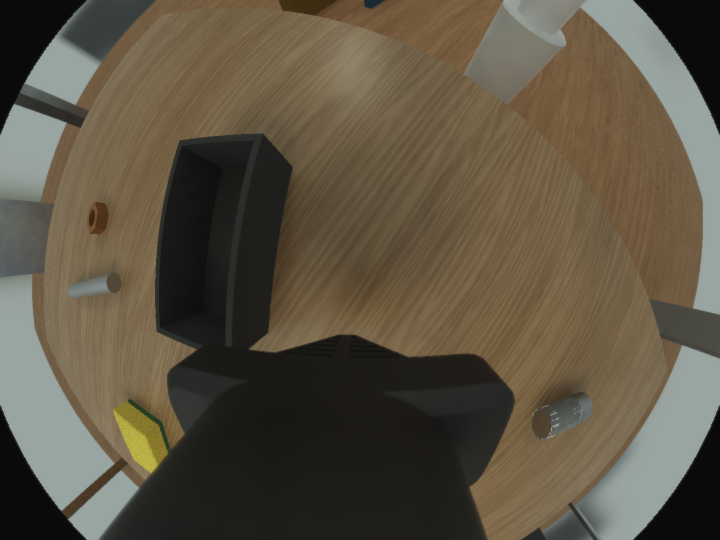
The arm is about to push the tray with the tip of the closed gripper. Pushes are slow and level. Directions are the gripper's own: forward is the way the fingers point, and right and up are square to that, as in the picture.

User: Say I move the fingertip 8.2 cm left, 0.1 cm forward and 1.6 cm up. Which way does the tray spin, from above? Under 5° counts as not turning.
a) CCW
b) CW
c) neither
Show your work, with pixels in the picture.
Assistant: The push goes from (347, 345) to (211, 309).
In the picture, it goes mostly left.
The center of mass is at (223, 243). Projected to the push's height, it's at (211, 243).
The push's line passes below the center of mass.
Pushing left, below the center of mass, turns it clockwise.
Answer: b

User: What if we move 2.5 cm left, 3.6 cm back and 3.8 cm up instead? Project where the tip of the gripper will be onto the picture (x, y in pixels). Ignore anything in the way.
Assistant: (270, 289)

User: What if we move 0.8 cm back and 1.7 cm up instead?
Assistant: (345, 321)

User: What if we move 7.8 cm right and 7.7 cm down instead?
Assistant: (461, 435)

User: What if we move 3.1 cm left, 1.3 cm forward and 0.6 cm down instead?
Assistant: (298, 342)

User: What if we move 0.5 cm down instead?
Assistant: (347, 354)

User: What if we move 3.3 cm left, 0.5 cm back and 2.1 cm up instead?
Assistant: (280, 309)
